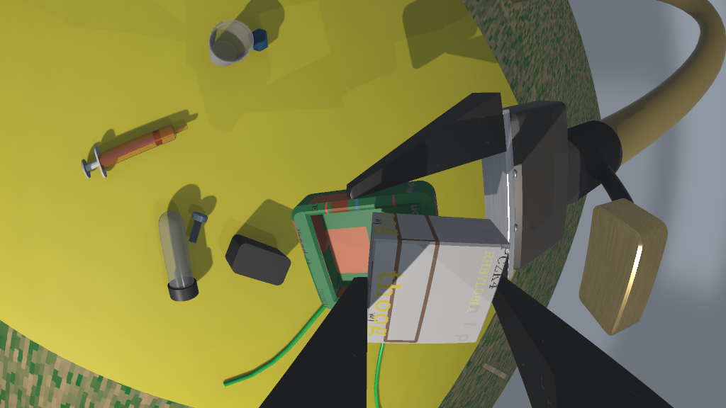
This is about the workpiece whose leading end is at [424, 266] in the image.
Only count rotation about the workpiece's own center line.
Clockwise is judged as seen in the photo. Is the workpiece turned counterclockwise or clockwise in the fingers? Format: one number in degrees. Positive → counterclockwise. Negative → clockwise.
-4
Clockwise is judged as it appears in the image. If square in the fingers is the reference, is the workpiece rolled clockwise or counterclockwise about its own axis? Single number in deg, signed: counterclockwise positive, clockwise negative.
-4
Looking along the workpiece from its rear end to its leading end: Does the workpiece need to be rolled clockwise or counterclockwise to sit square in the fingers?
Counterclockwise
